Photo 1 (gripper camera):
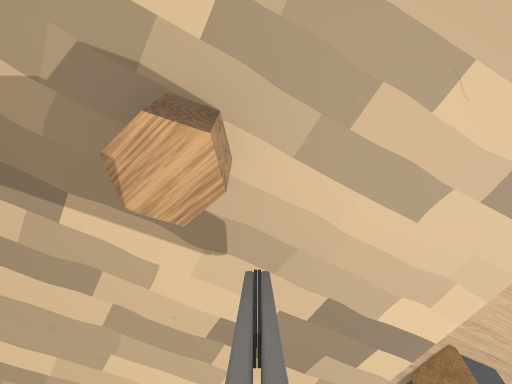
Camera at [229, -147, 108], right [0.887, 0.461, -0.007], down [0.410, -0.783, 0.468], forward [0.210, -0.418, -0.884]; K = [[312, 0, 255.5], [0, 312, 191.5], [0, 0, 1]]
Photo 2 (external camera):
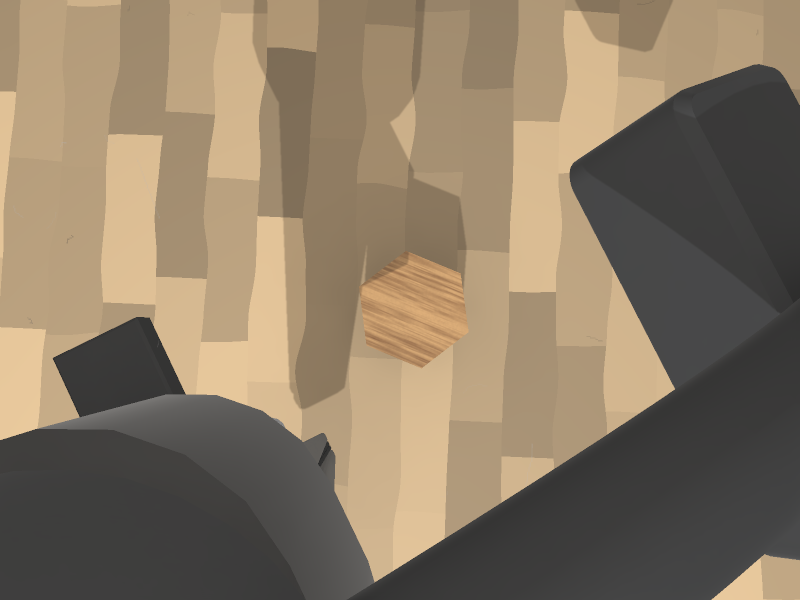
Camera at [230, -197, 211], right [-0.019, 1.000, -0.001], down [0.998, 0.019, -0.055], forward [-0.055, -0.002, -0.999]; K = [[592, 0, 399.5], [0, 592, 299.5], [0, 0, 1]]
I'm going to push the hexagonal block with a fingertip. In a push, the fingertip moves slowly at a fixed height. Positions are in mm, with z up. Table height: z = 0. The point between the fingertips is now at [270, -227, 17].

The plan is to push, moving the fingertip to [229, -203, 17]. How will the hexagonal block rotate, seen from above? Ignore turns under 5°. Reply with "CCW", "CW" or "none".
CW

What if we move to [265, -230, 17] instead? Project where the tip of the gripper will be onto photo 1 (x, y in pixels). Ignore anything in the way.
[241, 287]
